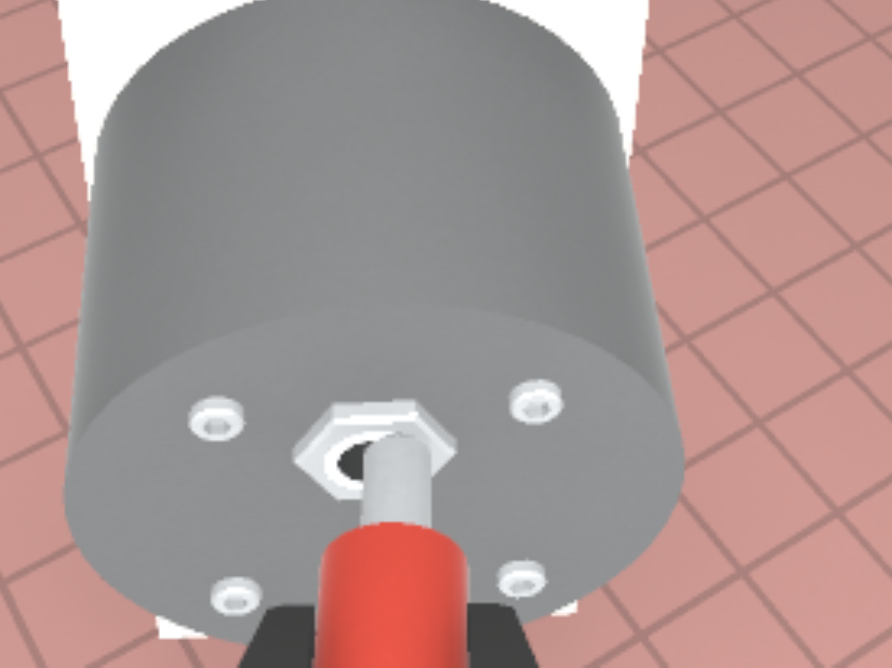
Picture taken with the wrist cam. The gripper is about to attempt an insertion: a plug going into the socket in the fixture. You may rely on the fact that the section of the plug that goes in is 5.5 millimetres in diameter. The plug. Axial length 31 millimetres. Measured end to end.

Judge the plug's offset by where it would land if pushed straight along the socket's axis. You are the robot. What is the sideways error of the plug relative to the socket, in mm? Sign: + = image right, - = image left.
+1.9 mm
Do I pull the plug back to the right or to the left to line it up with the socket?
left
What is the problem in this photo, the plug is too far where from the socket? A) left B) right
B
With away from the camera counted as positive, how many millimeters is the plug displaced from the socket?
-2.2 mm
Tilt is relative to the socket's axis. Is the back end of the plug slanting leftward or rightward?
It slants leftward.
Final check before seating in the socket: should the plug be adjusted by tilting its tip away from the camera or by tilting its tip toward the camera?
It should be adjusted by tilting its tip 4.5° toward the camera.
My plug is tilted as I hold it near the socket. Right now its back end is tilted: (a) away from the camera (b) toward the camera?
b
